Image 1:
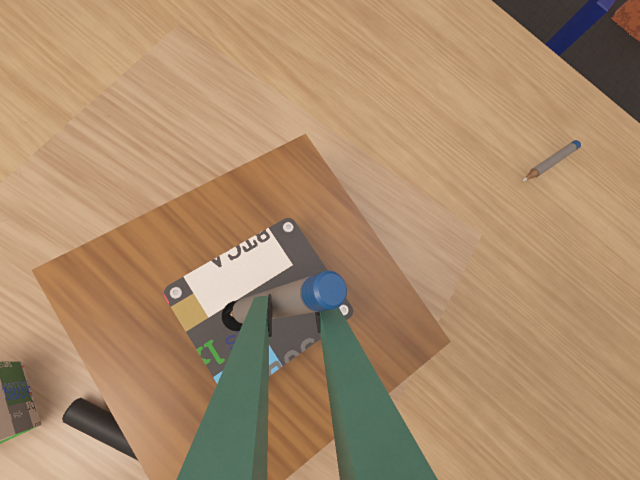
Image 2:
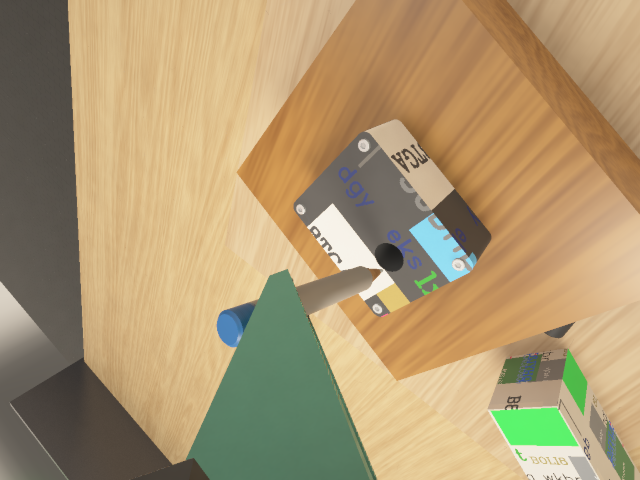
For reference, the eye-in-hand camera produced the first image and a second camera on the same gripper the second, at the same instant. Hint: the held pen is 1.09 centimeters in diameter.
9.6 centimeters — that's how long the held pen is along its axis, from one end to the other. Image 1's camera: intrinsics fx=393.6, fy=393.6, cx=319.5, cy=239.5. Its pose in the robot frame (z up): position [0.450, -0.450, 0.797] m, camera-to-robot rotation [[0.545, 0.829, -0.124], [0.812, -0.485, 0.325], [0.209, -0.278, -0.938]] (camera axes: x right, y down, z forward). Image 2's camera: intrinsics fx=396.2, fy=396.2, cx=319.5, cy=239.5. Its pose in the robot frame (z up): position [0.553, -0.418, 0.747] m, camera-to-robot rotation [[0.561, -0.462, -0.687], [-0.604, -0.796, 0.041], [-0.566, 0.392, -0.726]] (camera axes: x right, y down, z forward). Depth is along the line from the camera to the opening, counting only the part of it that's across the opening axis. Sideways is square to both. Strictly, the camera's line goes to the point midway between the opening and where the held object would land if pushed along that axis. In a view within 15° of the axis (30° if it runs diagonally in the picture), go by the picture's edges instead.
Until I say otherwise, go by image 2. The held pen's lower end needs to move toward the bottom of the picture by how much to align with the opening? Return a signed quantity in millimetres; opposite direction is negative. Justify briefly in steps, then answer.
Leading end at [382, 270], opening at [388, 257]
Gap along the axis ≈ 8.3 mm
Pushed straight in, it lands at [390, 262]
Its miss has a component of 4.6 px toward the bottom of the picture
Scale that way ≈ 2.06 px/mm
Offset = 4.6 / 2.06 = 2.2 mm
Answer: -2.2

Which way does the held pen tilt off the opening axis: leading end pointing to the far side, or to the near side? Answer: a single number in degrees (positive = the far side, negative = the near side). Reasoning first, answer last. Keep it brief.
Leading end at [382, 270]
50 mm back along its center line: [322, 293]
If it were straight, that would be at [324, 328]
The difference has a component of 18.2 px to the near side
At about 1.72 px/mm, that's 18.2 / 1.72 = 10.6 mm
Its tail end leans asin(10.6 / 50) = 12° that way, so its leading end points to the far side
Answer: 12

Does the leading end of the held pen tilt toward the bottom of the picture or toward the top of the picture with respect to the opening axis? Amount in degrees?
Down, 11°
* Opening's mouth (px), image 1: [237, 315]
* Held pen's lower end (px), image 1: [231, 314]
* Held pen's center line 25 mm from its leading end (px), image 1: [248, 310]
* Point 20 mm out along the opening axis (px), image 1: [237, 311]
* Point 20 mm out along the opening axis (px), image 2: [369, 276]
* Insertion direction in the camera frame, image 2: [0.57, -0.39, 0.73]
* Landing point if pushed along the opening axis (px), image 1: [231, 315]

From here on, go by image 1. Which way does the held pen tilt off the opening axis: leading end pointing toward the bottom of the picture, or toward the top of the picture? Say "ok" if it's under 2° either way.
ok

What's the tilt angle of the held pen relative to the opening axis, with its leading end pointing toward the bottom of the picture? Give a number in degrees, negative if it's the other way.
-1
